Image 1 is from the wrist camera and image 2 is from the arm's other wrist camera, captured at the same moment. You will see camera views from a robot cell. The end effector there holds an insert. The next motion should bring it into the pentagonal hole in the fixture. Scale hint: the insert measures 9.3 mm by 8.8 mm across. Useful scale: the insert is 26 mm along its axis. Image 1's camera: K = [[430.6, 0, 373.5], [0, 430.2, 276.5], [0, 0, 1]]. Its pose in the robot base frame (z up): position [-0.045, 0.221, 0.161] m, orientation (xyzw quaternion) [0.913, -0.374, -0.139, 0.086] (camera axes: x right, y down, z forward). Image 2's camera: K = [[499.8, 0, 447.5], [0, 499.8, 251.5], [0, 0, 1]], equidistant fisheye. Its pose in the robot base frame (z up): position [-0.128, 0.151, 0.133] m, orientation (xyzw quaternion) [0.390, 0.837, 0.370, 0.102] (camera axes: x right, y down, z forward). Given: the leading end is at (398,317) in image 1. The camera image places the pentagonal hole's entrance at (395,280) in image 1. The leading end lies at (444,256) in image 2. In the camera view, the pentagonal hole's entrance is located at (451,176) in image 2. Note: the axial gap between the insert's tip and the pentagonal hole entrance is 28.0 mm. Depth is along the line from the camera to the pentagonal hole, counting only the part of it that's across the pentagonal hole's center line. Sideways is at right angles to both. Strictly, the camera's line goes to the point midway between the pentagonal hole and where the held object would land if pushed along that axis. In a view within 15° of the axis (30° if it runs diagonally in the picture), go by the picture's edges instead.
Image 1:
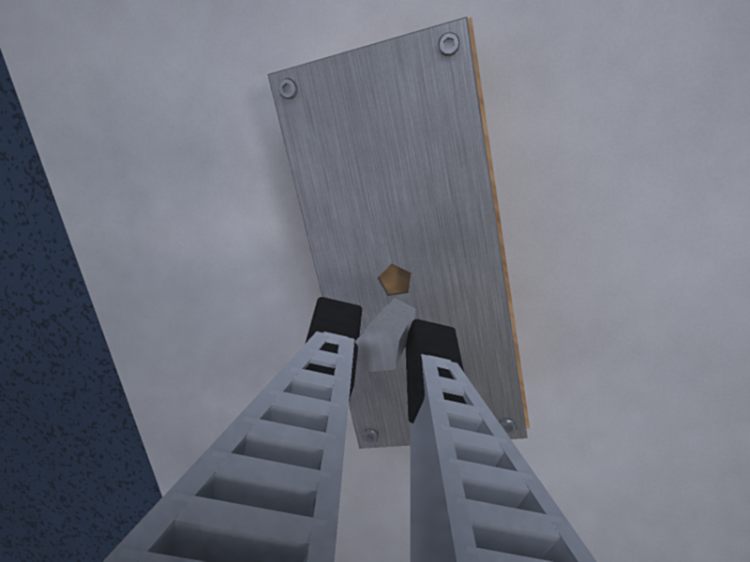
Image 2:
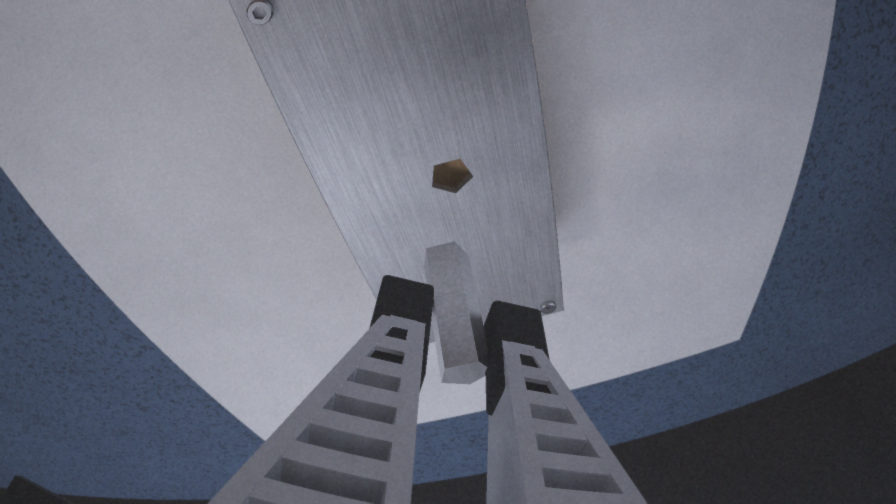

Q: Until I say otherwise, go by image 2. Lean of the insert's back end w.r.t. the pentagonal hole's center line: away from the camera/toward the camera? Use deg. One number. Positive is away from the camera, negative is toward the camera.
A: 7
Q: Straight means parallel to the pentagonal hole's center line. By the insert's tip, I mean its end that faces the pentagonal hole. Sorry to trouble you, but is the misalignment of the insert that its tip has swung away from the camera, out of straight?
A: No
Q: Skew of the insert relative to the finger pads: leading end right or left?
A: Left
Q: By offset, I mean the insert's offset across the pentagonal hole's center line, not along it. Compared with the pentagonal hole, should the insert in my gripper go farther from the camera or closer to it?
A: It should go farther from the camera.
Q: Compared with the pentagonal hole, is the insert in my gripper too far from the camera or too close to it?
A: It's too close to the camera.
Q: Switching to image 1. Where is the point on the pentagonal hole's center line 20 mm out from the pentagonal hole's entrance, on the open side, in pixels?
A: (384,301)
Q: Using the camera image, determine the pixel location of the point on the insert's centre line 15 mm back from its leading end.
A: (386,334)
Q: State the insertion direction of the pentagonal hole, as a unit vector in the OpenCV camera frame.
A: [0.19, -0.26, 0.95]
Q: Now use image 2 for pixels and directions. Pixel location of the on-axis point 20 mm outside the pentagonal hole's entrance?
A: (462,231)
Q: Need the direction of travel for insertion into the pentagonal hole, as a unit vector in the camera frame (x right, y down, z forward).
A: [-0.12, -0.70, 0.70]
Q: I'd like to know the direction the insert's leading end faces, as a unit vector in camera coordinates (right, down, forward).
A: [-0.14, -0.77, 0.62]
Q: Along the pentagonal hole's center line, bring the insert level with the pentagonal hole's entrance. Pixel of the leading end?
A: (431,174)
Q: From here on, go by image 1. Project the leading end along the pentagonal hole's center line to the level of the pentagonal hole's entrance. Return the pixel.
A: (410,285)
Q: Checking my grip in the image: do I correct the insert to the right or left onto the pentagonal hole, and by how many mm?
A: Left, 4.8 mm
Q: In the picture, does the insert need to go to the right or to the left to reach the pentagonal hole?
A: It needs to go to the left.
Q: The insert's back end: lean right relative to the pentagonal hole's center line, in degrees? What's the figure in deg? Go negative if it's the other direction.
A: -4
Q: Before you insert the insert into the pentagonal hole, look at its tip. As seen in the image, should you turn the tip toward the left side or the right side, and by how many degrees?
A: The left side, 4 degrees
